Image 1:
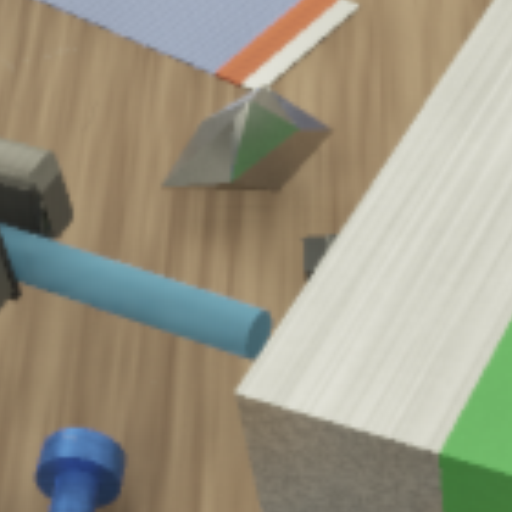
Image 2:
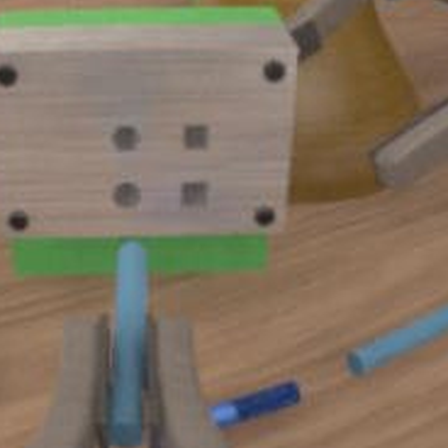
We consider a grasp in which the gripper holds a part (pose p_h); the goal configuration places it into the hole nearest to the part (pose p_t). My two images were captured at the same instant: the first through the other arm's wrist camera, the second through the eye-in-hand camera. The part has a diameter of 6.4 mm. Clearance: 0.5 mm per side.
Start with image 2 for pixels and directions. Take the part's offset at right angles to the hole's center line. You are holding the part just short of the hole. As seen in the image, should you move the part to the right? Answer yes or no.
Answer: No

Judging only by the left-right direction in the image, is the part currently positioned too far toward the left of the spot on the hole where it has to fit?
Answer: No

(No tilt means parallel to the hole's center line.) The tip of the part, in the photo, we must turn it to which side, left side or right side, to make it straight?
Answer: left

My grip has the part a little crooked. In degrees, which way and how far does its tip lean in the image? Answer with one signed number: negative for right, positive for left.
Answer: -2°

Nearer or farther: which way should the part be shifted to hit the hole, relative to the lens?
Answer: Nearer
